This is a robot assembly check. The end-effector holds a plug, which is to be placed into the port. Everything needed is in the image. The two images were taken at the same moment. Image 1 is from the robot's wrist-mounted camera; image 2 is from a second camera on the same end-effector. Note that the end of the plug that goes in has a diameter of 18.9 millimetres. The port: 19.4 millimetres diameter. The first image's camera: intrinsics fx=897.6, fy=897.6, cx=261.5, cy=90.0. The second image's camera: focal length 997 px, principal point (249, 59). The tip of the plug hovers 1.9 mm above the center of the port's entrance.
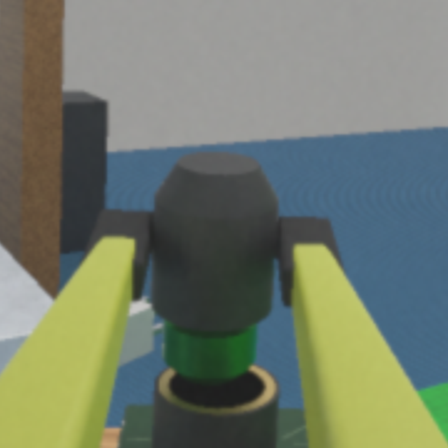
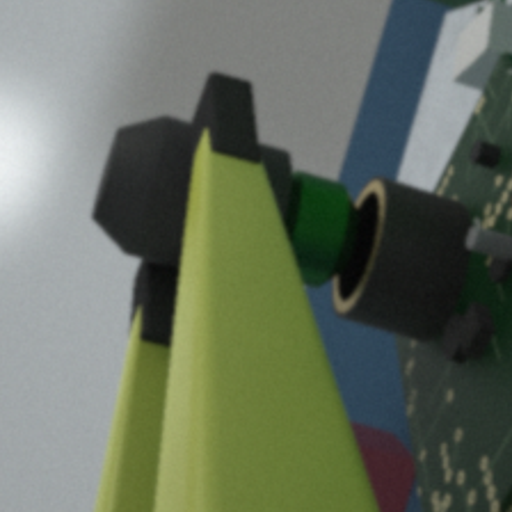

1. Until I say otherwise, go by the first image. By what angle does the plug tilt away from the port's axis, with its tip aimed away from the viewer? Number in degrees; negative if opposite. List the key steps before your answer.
Tip at (208, 367)
30 mm back along its center line: (215, 226)
If it were straight, that would be at (215, 223)
The difference has a component of 2.5 px toward the viewer
At about 1.51 px/mm, that's 2.5 / 1.51 = 1.7 mm
Its back end leans asin(1.7 / 30) = 3° that way, so its tip points away from the viewer
Answer: 3

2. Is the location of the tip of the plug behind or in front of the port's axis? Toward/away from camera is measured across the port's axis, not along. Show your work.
The first image: tip at (208, 367), port at (217, 384)
The second image: tip at (342, 239), port at (358, 245)
Let g be the gap along the axis, d the offset away from the first image's camera, and s the offset to the right in the first image
s ≈ -1.9 mm
In the first image it looks 3.2 mm out along the axis: 0.89 g + 0.45 d = 3.2
In the second image it looks -0.2 mm across the axis (down is positive): -0.54 d - 0.84 s = -0.2
Solving: g = 1.9 mm, d = 3.3 mm
Answer: Behind

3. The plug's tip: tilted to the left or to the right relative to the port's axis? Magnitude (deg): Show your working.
Tip at (208, 367)
30 mm back along its center line: (215, 226)
If it were straight, that would be at (215, 223)
The difference has a component of 0.7 px to the right
At about 5.11 px/mm, that's 0.7 / 5.11 = 0.1 mm
Its back end leans asin(0.1 / 30) = 0° that way
Answer: 0 deg

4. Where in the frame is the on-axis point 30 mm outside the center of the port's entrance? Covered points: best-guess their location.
(223, 238)

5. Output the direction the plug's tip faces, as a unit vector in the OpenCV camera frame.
[-0.06, 0.98, 0.20]

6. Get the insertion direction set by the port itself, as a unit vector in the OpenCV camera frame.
[-0.05, 0.99, 0.15]

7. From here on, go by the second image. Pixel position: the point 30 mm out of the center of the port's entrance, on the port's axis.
(191, 194)

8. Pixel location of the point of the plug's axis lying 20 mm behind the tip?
(234, 209)

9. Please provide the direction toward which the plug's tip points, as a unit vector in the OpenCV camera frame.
[0.94, 0.29, 0.16]

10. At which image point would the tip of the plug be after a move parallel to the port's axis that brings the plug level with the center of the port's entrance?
(353, 242)

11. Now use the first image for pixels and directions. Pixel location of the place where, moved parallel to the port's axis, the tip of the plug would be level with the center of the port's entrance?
(208, 376)
